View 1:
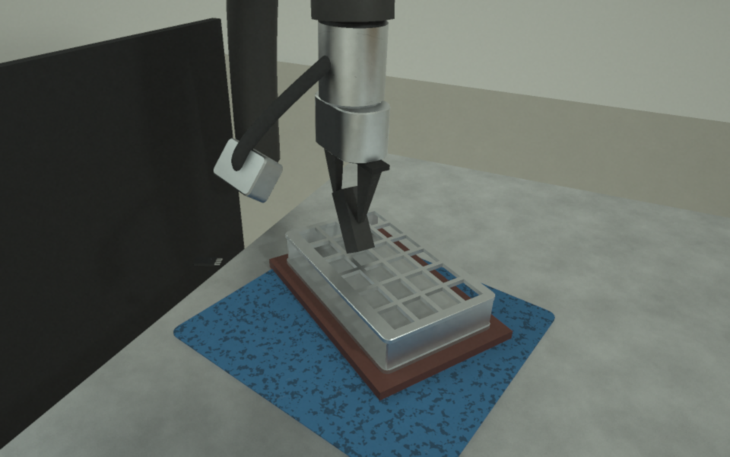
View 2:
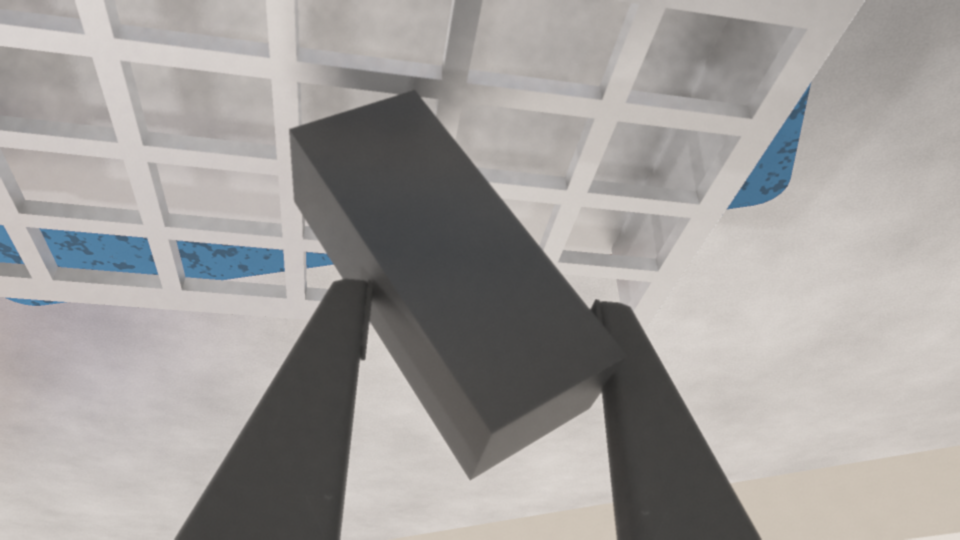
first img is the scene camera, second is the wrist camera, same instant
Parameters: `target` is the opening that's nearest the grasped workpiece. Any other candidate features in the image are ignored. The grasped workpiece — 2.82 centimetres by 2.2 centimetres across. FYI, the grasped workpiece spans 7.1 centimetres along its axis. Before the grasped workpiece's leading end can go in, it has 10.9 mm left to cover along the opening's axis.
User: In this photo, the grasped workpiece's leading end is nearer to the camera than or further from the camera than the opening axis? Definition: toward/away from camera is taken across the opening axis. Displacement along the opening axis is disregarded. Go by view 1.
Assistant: nearer
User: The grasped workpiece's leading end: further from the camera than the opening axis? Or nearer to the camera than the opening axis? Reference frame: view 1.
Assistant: nearer
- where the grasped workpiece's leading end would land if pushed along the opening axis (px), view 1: [360, 258]
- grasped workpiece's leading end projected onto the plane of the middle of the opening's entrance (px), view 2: [357, 112]
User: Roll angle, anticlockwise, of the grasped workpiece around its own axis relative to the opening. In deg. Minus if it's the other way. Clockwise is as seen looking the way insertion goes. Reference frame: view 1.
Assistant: 1
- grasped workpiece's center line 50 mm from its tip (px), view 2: [480, 326]
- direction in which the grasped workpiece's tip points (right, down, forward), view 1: [0.24, 0.97, 0.01]
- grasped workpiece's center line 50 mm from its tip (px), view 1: [350, 207]
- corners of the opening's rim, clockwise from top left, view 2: [297, 82], [438, 99], [426, 175], [300, 162]
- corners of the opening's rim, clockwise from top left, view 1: [347, 253], [365, 247], [379, 259], [361, 265]
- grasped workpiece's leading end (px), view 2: [353, 146]
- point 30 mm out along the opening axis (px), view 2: [355, 232]
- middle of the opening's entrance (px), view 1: [363, 256]
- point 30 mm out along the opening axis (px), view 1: [364, 233]
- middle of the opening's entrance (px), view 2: [366, 132]
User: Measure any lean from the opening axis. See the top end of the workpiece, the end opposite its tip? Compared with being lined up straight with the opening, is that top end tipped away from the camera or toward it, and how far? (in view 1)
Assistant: Away from the camera, 29 degrees.
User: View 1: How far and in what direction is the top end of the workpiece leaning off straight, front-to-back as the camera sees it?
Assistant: 29° away from the camera
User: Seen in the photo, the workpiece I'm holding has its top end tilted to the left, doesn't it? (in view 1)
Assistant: Yes
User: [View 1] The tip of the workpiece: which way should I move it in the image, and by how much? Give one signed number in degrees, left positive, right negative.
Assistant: 15°
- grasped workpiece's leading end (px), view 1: [360, 250]
